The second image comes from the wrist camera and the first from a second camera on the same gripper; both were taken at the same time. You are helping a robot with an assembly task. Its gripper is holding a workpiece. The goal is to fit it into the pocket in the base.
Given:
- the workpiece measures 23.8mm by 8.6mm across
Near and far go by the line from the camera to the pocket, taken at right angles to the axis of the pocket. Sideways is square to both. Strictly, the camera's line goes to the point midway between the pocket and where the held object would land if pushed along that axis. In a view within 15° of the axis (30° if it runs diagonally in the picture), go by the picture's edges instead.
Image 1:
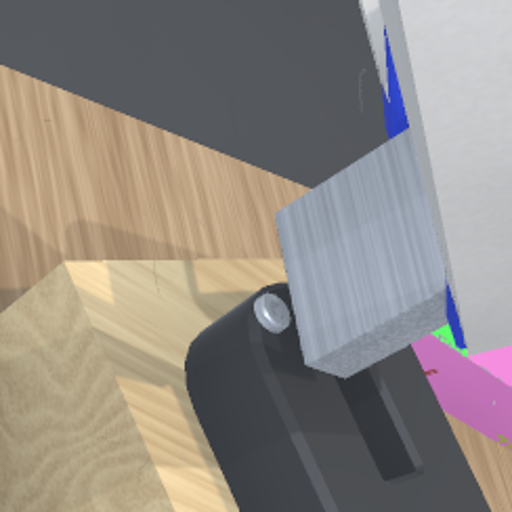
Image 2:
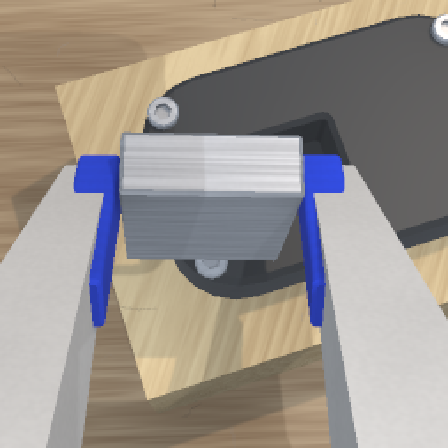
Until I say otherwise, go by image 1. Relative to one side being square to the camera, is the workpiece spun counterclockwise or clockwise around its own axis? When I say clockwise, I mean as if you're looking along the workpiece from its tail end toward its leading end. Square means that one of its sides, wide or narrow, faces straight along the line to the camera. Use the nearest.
clockwise
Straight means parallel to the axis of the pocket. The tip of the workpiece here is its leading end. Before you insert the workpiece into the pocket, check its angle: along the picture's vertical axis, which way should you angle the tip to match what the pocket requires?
Down
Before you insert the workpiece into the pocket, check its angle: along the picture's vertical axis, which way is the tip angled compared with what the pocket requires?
Up
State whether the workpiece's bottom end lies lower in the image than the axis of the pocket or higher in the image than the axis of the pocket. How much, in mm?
16.5 mm higher
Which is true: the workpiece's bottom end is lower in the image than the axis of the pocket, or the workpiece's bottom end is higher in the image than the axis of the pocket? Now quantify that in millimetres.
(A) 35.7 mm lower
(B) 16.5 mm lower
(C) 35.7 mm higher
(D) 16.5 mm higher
D
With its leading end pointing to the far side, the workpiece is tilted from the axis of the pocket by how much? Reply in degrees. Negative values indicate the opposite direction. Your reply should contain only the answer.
-1.4
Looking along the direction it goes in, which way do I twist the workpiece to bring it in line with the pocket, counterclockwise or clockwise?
Twist it 17.9° counterclockwise.
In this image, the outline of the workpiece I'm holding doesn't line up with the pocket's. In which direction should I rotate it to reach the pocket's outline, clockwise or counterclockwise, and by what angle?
Counterclockwise, 17.9°.
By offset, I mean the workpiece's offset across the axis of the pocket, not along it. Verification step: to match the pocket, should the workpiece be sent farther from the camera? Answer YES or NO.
YES
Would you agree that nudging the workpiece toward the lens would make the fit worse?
Yes
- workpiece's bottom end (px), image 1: (307, 296)
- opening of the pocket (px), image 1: (368, 397)
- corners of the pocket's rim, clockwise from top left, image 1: (313, 324), (351, 320), (421, 468), (387, 479)
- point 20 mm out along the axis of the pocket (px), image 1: (474, 332)
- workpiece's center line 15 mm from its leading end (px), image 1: (392, 247)
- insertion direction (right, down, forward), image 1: [-0.76, 0.44, 0.48]
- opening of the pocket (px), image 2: (267, 161)
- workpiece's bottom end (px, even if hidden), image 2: (202, 234)
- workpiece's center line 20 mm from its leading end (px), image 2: (208, 194)
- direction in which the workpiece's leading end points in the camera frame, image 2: [-0.06, 0.34, 0.94]
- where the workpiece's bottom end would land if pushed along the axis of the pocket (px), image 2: (202, 240)
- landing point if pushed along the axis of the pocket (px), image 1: (285, 311)
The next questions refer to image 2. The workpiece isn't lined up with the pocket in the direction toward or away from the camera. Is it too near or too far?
Too near
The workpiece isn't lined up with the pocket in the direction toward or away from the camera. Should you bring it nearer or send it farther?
Farther
